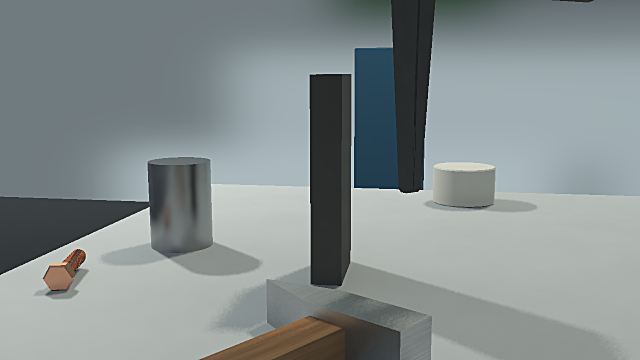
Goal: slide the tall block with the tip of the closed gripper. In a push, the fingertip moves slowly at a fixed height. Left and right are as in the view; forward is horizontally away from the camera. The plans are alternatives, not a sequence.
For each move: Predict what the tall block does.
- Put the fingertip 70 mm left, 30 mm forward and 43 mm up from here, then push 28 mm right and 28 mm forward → It starts to tip over.
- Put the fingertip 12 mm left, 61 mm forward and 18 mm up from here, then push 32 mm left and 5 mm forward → It starts to tip over.
